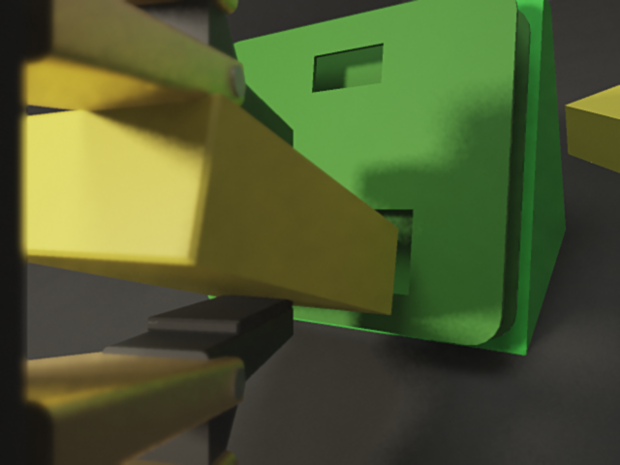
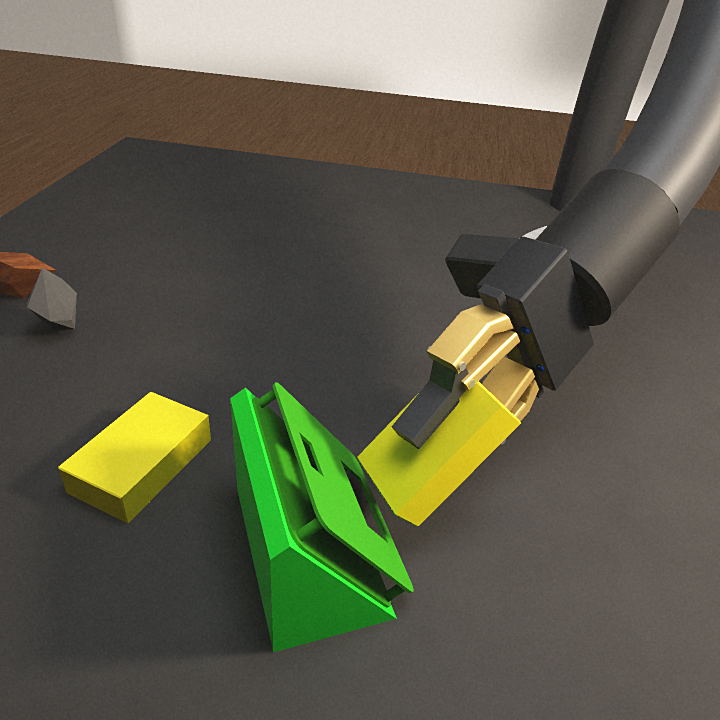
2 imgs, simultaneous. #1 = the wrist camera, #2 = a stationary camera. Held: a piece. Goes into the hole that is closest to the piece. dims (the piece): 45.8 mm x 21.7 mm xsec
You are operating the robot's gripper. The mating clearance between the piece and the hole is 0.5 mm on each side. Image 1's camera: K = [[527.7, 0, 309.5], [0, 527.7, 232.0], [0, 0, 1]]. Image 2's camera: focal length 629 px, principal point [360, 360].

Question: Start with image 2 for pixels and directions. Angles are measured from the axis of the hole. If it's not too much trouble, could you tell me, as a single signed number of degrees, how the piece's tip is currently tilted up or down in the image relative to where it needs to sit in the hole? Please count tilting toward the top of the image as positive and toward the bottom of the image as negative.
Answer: -11°
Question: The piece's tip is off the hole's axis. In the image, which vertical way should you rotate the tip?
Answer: Up
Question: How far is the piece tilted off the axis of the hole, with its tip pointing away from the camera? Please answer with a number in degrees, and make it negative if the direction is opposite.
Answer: 3
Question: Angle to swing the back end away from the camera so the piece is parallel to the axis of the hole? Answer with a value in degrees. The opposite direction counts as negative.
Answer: 3
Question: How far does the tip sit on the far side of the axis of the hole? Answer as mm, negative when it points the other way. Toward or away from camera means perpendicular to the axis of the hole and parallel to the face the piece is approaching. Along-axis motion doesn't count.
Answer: 4.8
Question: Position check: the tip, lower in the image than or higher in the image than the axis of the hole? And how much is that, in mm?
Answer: lower, 2.7 mm
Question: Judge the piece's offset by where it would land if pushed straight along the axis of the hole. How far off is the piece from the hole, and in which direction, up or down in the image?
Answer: 2.7 mm down
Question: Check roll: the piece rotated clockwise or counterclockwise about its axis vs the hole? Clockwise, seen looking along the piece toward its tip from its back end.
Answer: counterclockwise
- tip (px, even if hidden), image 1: [313, 266]
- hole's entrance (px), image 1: [335, 247]
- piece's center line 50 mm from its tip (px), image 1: [196, 224]
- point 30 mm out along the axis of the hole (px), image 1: [269, 243]
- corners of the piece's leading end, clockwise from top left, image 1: [248, 228], [396, 231], [389, 312], [239, 298]
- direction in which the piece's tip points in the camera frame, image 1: [0.44, 0.22, 0.87]
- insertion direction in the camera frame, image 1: [0.56, 0.06, 0.82]
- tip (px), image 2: [386, 491]
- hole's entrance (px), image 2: [363, 500]
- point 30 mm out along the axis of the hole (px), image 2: [409, 469]
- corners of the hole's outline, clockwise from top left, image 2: [340, 459], [360, 478], [388, 543], [367, 525]
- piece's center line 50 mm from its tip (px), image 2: [450, 426]
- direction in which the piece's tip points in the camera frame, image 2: [-0.68, 0.72, 0.11]
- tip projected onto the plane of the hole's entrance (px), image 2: [368, 503]
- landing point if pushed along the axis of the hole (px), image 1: [336, 267]
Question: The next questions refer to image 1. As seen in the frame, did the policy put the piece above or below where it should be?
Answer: Below
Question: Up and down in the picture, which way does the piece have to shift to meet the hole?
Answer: Up
